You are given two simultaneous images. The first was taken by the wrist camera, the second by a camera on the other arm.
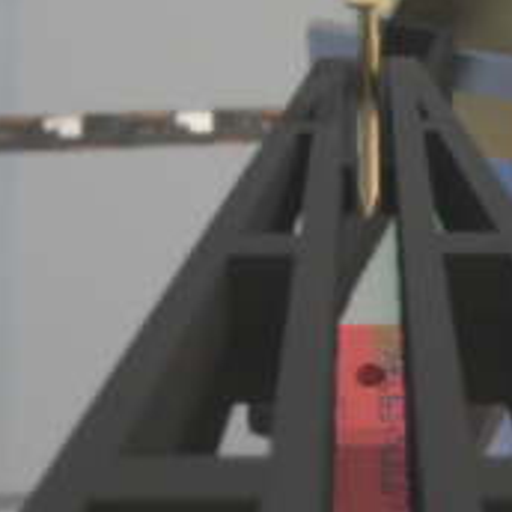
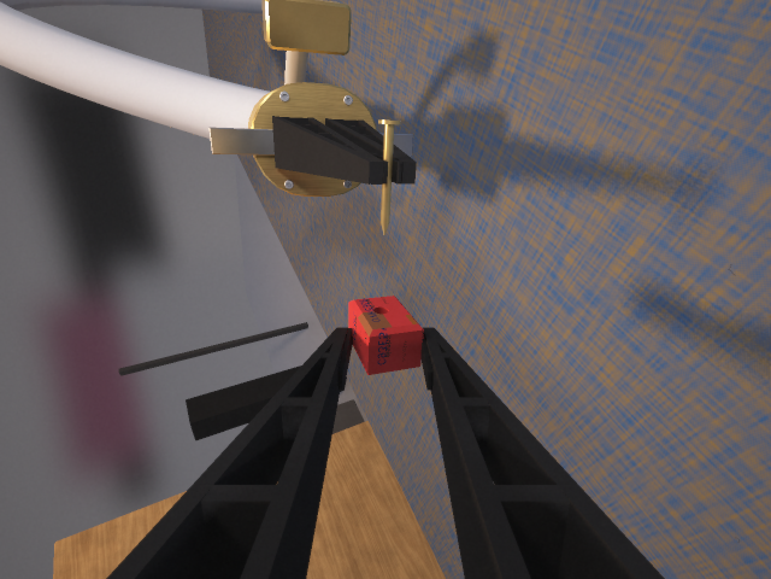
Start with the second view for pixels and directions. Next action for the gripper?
It's lined up and straight, so guide it straight in.
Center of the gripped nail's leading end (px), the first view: [368, 216]
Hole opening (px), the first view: [369, 375]
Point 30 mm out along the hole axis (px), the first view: [368, 198]
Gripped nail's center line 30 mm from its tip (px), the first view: [366, 24]
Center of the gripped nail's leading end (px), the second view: [384, 235]
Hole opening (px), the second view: [381, 310]
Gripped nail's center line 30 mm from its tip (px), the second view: [388, 135]
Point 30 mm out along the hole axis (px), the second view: [384, 226]
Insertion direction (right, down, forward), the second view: [-0.04, 0.92, 0.40]
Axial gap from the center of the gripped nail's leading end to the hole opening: 27.0 mm
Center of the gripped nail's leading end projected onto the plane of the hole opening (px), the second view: [381, 310]
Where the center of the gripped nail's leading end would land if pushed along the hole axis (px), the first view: [369, 375]
